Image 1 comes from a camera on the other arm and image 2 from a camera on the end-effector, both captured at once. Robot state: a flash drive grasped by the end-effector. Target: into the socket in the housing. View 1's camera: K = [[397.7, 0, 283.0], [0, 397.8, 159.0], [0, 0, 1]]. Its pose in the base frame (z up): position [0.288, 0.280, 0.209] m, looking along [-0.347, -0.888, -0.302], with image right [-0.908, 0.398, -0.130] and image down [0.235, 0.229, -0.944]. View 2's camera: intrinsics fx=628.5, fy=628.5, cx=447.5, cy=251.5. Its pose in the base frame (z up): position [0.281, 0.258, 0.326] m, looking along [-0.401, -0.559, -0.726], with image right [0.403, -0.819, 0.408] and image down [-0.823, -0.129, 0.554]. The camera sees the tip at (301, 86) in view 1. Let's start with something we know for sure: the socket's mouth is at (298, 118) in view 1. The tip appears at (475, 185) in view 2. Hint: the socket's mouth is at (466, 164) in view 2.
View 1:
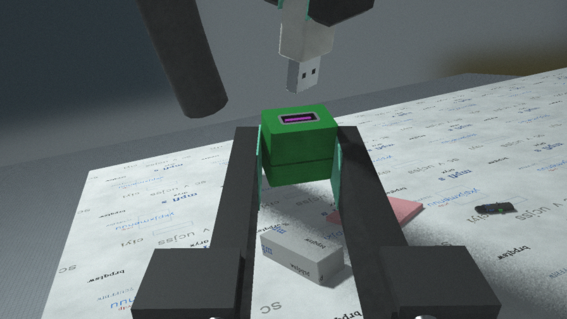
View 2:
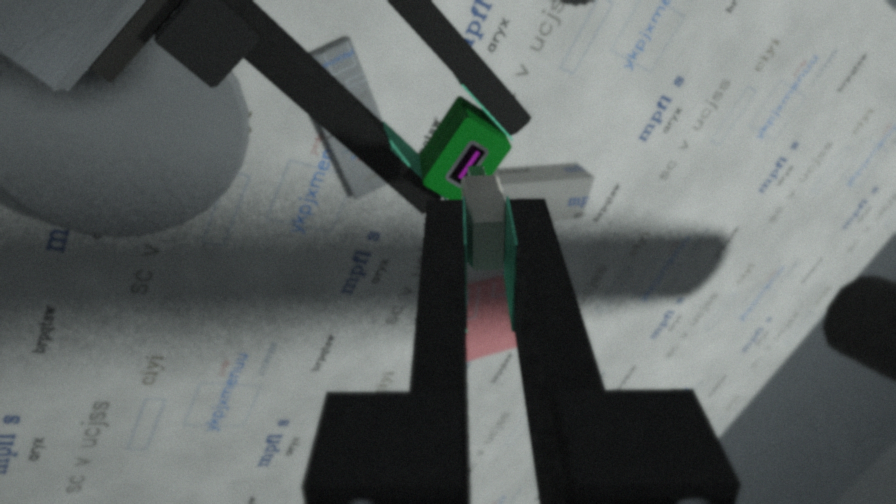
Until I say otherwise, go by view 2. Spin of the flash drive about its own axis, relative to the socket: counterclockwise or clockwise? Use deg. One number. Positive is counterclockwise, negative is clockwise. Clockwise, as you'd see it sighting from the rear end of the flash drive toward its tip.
+35

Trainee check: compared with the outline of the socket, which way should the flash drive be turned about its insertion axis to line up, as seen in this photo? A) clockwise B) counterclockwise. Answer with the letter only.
A

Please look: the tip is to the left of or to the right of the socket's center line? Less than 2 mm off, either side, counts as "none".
none

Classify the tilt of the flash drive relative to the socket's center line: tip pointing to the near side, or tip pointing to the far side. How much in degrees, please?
2° to the near side

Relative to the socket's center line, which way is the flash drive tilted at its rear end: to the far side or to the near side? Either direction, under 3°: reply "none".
none

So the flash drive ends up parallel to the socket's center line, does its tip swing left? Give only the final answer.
yes

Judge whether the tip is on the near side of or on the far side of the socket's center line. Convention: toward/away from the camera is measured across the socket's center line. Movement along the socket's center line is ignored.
far side

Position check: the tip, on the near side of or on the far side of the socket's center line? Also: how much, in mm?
2 mm to the far side
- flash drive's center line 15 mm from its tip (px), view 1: (306, 44)
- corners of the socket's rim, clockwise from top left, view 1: (280, 116), (313, 113), (317, 119), (283, 123)
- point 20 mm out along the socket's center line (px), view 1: (302, 64)
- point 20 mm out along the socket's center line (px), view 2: (475, 192)
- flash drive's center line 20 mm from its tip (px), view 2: (482, 219)
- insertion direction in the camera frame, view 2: [-0.08, -0.49, 0.87]
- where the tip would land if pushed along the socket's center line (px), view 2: (470, 170)
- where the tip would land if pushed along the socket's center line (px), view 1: (299, 115)
